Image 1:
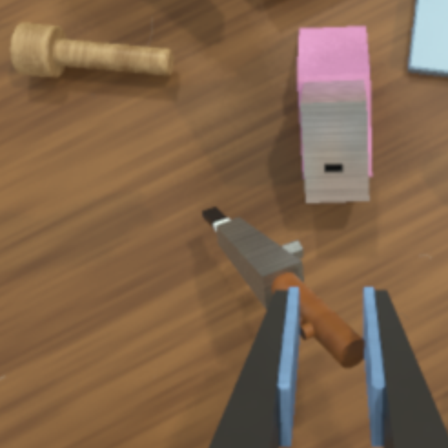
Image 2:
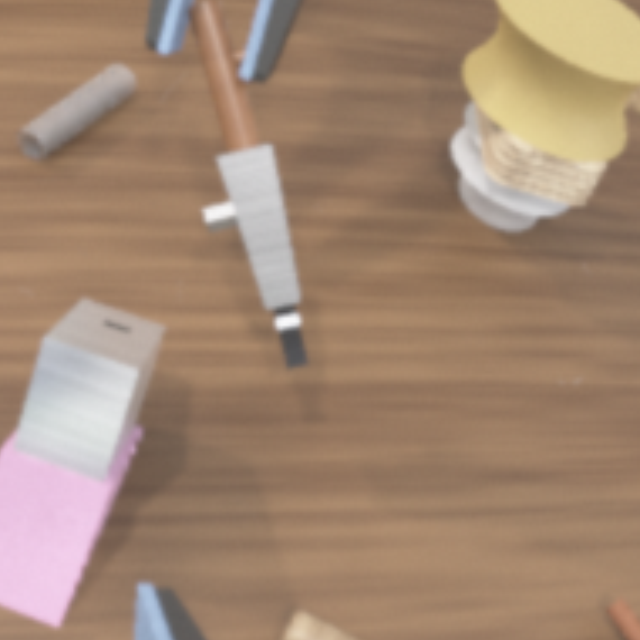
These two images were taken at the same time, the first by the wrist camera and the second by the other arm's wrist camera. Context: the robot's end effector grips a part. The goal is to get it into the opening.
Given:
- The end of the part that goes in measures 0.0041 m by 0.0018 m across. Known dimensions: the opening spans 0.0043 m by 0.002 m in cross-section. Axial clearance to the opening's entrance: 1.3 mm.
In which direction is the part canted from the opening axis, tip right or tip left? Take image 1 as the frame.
left
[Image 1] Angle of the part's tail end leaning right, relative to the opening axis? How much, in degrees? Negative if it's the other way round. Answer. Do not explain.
33
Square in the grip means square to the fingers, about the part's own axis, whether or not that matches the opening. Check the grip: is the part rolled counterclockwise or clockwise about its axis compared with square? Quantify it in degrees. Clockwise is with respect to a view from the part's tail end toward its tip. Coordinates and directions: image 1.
Unclear from this view: somewhere between 14 degrees clockwise and 15 degrees counterclockwise. I'd look again from closer, or from another side.
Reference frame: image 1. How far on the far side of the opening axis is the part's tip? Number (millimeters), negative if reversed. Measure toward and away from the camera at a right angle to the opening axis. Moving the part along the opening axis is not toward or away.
19
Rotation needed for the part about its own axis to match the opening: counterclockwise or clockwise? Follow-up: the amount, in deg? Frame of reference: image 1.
Unclear from this view: somewhere between 21 degrees clockwise and 8 degrees counterclockwise. A closer look or another angle would help.
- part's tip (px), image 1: (209, 211)
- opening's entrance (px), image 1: (333, 168)
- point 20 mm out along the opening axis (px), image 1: (333, 198)
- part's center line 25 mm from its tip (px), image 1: (252, 253)
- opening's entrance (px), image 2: (117, 326)
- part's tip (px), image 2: (297, 366)
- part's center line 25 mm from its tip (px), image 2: (266, 234)
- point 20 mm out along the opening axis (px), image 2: (148, 222)
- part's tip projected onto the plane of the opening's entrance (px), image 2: (295, 372)
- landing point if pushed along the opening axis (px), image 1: (209, 209)
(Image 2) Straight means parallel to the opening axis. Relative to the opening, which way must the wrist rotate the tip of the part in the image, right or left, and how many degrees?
Left, 32 degrees
